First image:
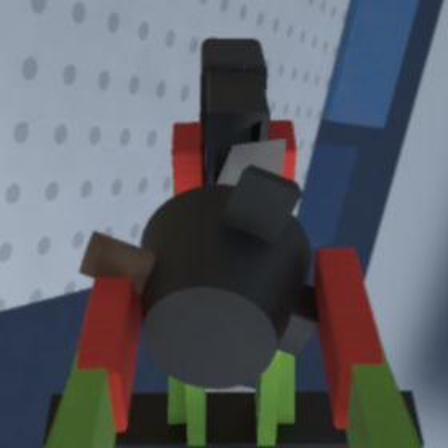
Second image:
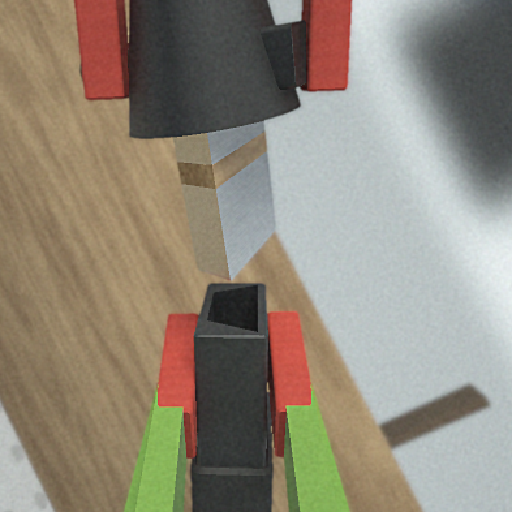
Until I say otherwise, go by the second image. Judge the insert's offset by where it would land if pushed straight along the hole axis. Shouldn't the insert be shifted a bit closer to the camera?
Yes
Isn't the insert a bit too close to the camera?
No
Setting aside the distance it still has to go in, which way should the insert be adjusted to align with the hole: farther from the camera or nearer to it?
Nearer
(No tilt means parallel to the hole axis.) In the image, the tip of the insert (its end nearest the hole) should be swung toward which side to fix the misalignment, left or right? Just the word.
left
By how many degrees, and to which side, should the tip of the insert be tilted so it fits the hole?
8° to the left
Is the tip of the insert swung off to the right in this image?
Yes.
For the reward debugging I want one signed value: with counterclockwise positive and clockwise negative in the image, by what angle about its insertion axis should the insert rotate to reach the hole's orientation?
19°
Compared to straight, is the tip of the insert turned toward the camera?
No
